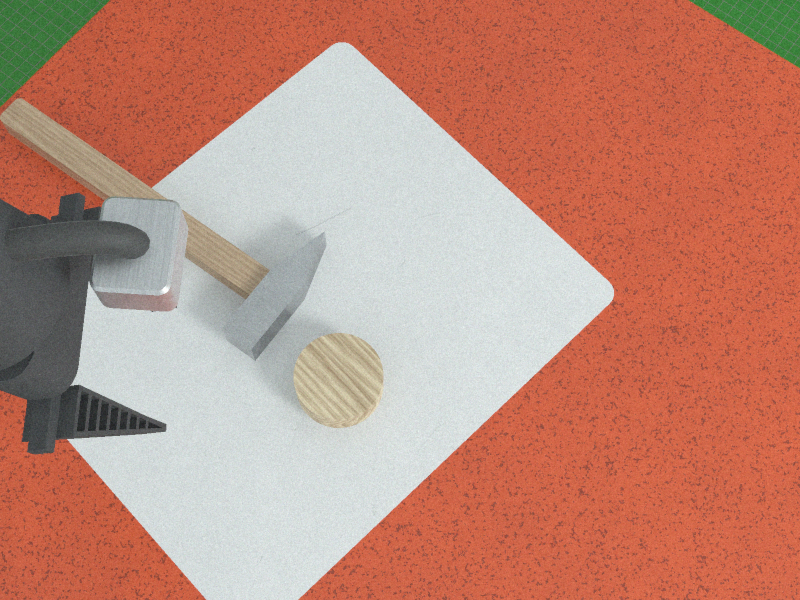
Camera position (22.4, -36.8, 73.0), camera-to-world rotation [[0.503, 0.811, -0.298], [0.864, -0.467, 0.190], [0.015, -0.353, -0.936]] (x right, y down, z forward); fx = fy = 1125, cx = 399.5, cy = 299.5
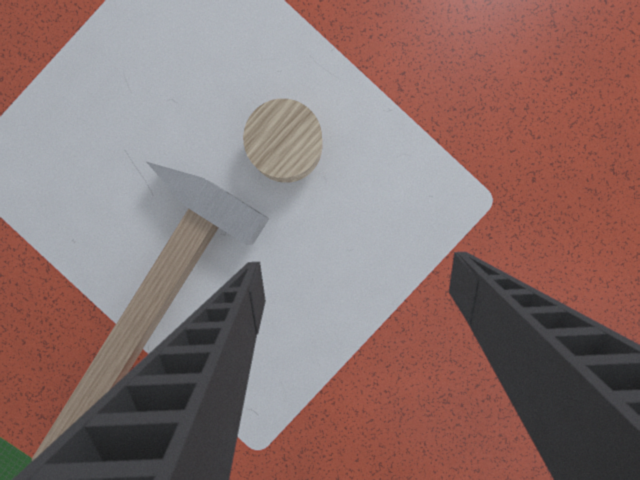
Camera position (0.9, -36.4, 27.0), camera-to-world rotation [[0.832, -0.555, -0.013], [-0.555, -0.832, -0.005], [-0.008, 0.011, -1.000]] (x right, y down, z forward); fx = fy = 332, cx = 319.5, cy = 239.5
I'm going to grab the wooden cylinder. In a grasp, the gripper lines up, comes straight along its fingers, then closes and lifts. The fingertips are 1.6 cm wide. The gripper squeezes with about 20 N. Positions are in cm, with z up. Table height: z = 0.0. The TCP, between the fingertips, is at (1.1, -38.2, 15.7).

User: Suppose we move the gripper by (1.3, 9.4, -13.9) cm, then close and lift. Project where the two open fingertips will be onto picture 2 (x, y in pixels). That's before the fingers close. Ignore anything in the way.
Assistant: (241, 144) and (325, 140)

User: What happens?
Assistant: It's held firmly, and lifts cleanly.

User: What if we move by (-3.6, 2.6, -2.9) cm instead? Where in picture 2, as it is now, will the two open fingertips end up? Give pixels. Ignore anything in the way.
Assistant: (170, 268) and (319, 261)

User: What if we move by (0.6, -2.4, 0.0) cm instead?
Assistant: (316, 331) and (504, 322)
